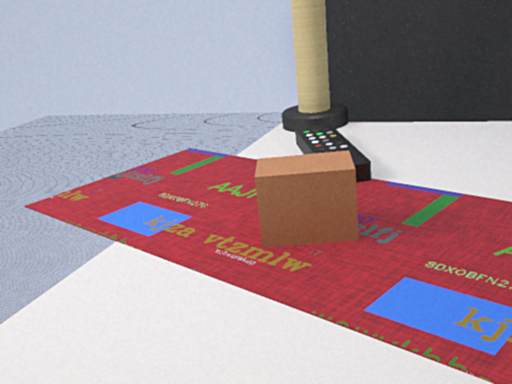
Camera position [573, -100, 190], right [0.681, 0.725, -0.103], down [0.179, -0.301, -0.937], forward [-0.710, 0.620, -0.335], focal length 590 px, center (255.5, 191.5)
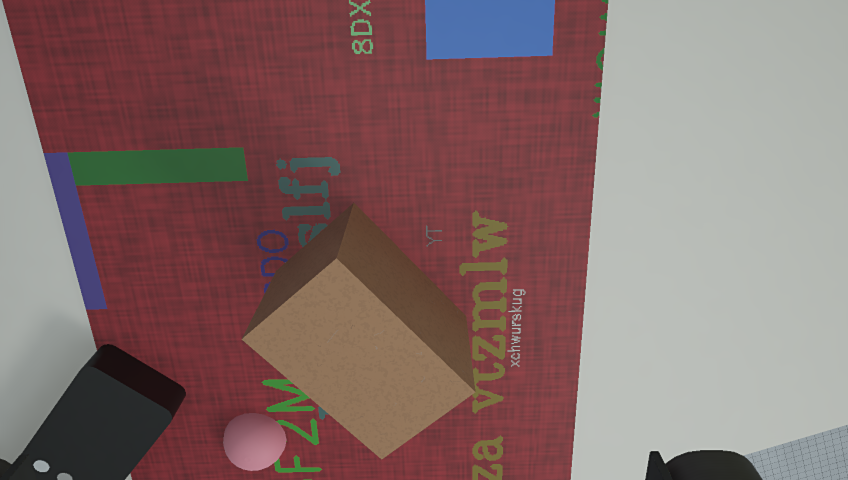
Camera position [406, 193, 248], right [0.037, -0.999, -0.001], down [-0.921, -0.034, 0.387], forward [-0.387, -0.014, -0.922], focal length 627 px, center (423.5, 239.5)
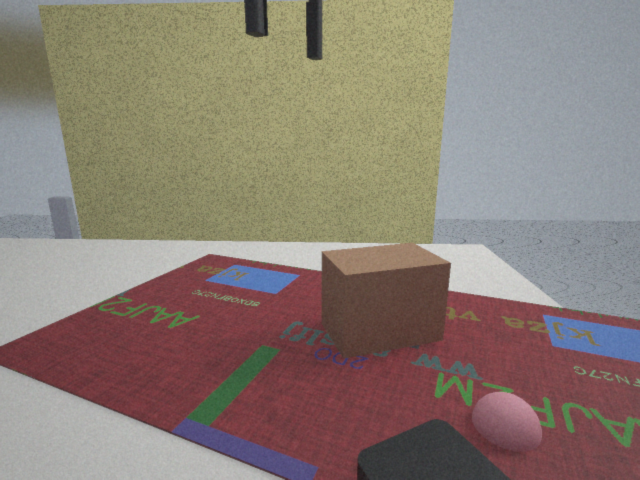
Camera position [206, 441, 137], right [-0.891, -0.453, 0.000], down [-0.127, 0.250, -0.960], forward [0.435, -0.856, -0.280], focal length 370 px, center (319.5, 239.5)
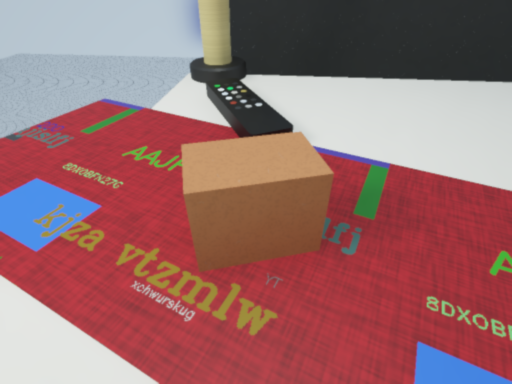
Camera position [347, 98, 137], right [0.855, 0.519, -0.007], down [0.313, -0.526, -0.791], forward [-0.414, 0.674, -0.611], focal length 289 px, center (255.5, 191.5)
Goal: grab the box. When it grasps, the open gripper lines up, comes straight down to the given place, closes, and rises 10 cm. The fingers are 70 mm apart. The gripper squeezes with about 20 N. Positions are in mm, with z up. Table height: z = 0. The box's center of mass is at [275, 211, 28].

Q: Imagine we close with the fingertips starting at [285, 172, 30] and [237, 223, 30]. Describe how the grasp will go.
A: It's held firmly, and lifts cleanly.
